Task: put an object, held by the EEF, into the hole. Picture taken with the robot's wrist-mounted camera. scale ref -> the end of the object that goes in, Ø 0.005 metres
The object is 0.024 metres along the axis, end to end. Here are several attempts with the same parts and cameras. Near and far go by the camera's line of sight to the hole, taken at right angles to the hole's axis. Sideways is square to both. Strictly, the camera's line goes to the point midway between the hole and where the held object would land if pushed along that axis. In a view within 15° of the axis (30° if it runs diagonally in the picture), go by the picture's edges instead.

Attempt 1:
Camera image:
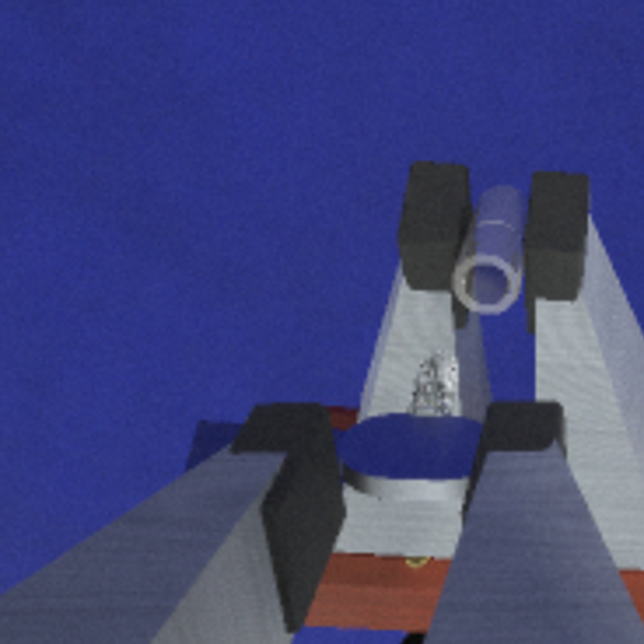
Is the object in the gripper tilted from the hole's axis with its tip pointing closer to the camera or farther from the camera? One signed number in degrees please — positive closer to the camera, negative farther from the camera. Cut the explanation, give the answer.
1

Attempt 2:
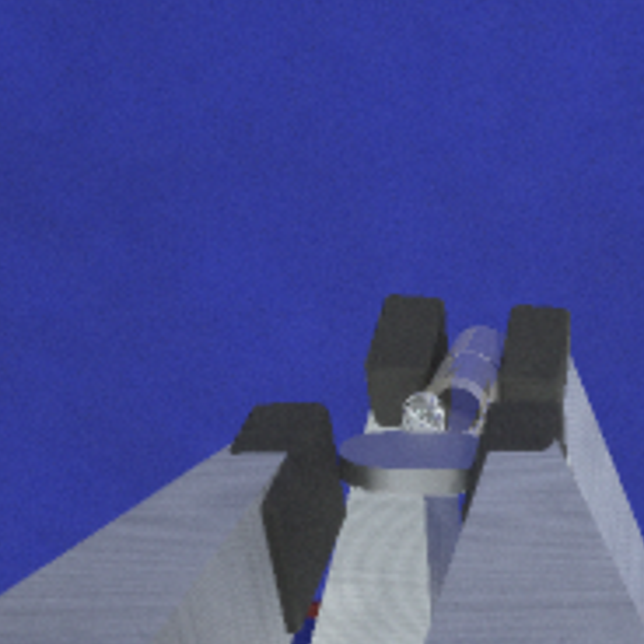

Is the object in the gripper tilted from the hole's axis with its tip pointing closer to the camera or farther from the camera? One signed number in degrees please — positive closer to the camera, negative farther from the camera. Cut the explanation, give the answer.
-6

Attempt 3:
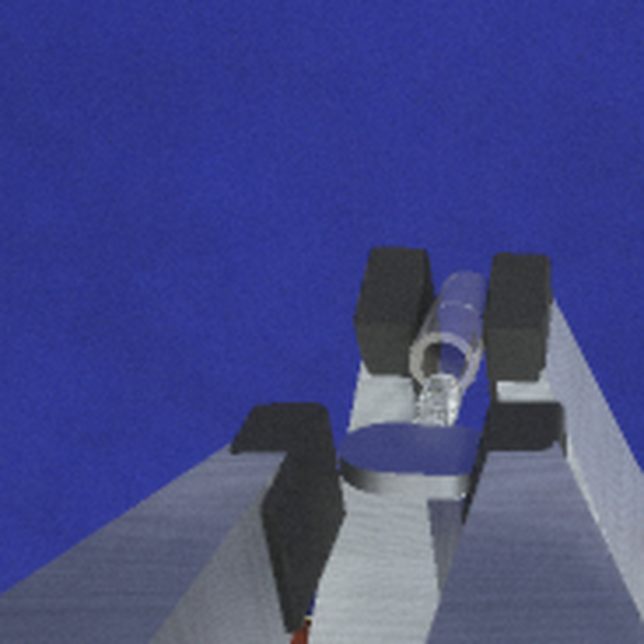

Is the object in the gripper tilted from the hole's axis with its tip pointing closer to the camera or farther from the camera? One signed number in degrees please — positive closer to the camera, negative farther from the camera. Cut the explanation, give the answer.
-1

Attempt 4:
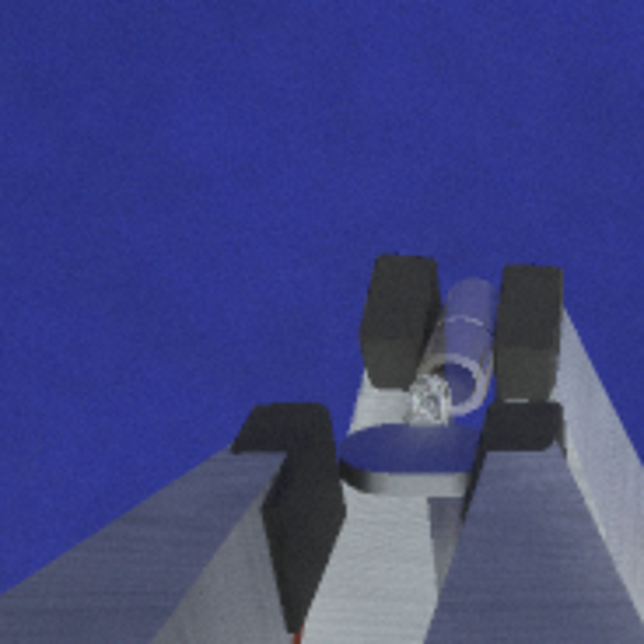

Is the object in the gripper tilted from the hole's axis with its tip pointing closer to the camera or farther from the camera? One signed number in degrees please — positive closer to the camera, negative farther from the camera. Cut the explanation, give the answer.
-7

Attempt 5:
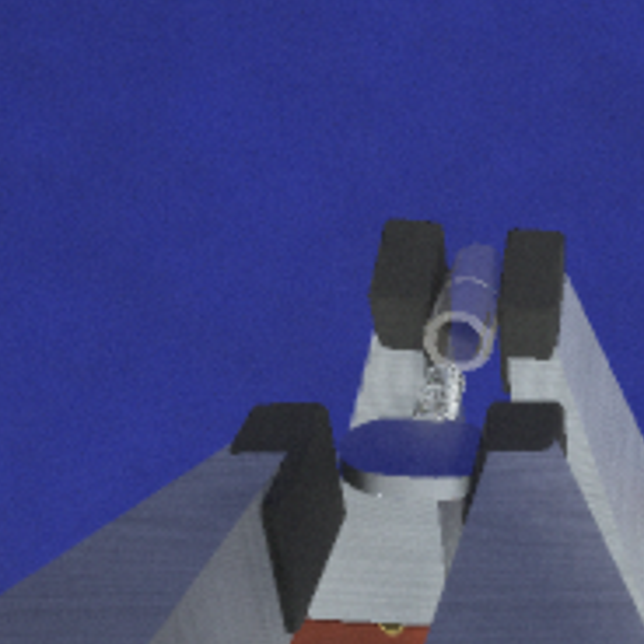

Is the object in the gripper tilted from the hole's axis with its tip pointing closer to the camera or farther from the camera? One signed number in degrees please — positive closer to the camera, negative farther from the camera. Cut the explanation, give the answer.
0
